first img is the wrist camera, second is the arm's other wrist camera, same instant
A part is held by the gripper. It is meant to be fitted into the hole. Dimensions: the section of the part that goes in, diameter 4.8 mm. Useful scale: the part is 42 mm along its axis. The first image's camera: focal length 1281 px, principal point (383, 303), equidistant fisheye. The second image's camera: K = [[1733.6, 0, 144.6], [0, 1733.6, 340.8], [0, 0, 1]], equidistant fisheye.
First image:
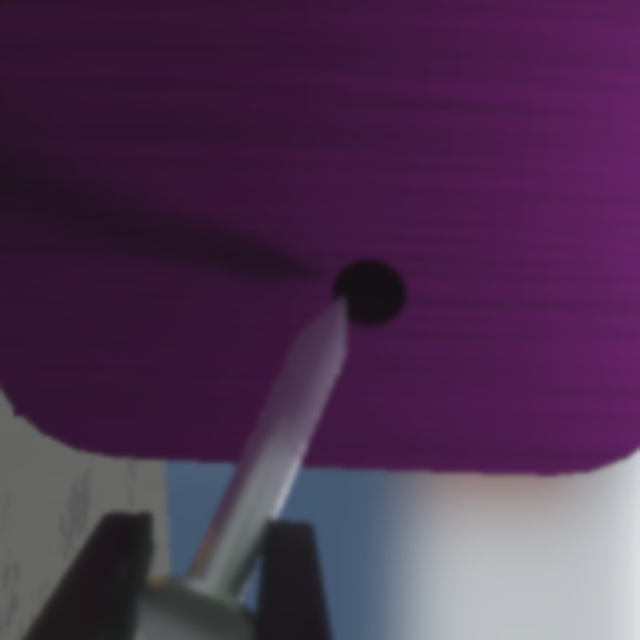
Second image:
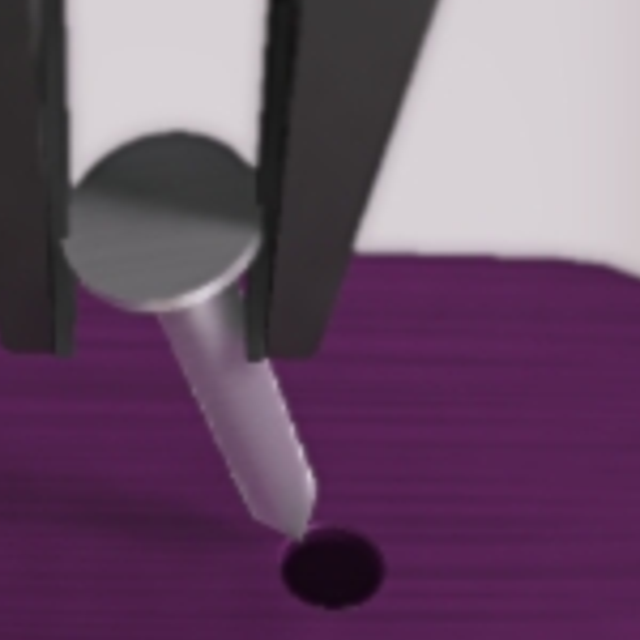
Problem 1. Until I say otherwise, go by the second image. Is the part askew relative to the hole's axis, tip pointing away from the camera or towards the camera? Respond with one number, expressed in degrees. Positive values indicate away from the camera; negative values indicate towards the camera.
15.2
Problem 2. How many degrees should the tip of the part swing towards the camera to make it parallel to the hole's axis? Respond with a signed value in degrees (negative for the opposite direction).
15.2
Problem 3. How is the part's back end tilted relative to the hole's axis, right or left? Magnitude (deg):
left, 12.1°
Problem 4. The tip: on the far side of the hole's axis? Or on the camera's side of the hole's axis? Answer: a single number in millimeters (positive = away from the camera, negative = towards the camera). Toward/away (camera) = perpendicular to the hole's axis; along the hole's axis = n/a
0
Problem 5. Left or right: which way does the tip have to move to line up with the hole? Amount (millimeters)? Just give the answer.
right, 3 mm
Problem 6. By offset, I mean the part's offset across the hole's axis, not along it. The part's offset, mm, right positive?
-3 mm
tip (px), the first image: (341, 300)
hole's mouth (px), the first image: (367, 294)
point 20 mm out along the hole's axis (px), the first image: (367, 396)
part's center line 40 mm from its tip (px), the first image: (201, 614)
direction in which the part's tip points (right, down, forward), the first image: [0.25, -0.61, 0.75]
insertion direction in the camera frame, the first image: [-0.01, -0.45, 0.89]
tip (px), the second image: (298, 535)
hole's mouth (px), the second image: (331, 565)
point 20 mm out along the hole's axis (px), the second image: (359, 381)
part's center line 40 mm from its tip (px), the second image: (167, 229)
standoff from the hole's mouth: 3 mm
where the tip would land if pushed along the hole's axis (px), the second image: (295, 558)
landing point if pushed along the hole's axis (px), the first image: (342, 287)
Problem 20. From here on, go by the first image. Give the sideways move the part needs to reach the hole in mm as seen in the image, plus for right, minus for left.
+3 mm
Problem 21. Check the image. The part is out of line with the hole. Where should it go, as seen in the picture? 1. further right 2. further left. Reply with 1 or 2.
1
